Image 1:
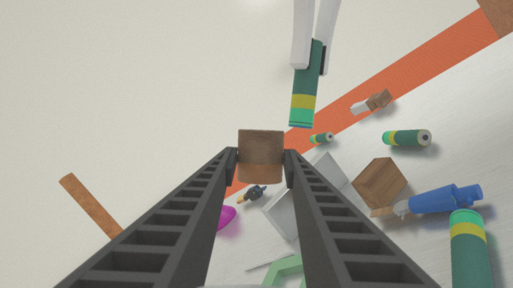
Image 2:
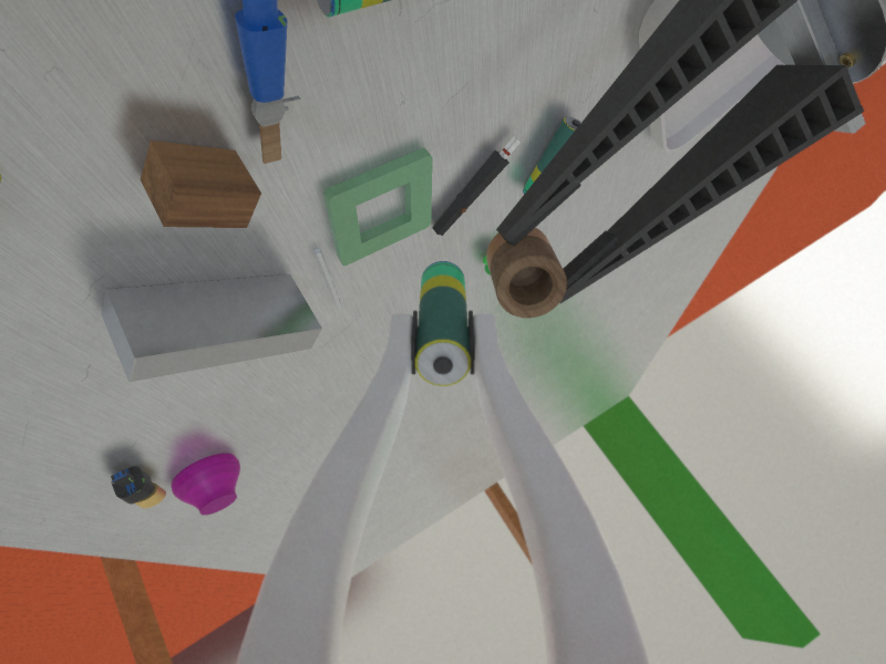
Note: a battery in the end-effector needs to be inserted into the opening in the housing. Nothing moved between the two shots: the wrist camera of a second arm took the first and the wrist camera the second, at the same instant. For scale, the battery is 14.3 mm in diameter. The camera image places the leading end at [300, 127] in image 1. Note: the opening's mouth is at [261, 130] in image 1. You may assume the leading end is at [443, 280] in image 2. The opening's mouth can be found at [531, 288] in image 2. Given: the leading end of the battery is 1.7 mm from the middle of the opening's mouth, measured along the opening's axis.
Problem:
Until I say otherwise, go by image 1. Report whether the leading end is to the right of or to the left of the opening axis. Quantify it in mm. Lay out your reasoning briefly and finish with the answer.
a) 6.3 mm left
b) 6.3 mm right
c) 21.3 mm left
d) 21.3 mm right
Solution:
Leading end at [300, 127], opening at [261, 130]
Gap along the axis ≈ 1.7 mm
Pushed straight in, it lands at [300, 130]
Its miss has a component of 38.6 px to the right
Scale that way ≈ 1.81 px/mm
Offset = 38.6 / 1.81 = 21.3 mm
Answer: d

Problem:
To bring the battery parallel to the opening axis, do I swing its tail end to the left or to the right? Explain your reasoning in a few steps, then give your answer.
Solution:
Leading end at [300, 127]
30 mm back along its center line: [306, 76]
If it were straight, that would be at [302, 76]
The difference has a component of 3.9 px to the right
At about 1.74 px/mm, that's 3.9 / 1.74 = 2.2 mm
Its tail end leans asin(2.2 / 30) = 4° that way, so its leading end points to the left
Answer: Left

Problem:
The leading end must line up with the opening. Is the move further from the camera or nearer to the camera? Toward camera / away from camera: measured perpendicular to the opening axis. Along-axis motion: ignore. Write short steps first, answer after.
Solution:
Image 1: leading end at [300, 127], opening at [261, 130]
Image 2: leading end at [443, 280], opening at [531, 288]
Let g be the gap along the axis, d the offset away from image 1's camera, and s the offset to the right in image 1
s ≈ 21.3 mm
In image 1 it looks 2.1 mm out along the axis: 1.0 g + 0.02 d = 2.1
In image 2 it looks -25.8 mm across the axis (right is positive): -0.98 d - 0.22 s = -25.8
Solving: g = 1.7 mm, d = 21.5 mm
Answer: Nearer
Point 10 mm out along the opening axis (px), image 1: [262, 110]
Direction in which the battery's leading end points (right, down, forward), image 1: [-0.11, 0.99, 0.04]
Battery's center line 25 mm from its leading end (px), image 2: [443, 317]
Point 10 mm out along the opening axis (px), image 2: [537, 303]
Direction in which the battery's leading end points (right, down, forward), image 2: [0.00, -0.50, 0.87]
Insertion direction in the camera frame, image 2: [-0.06, -0.54, 0.84]
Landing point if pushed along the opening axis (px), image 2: [442, 278]

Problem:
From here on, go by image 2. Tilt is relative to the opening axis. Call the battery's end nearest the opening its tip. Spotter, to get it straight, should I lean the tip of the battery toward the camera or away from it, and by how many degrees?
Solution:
Toward the camera, 4°
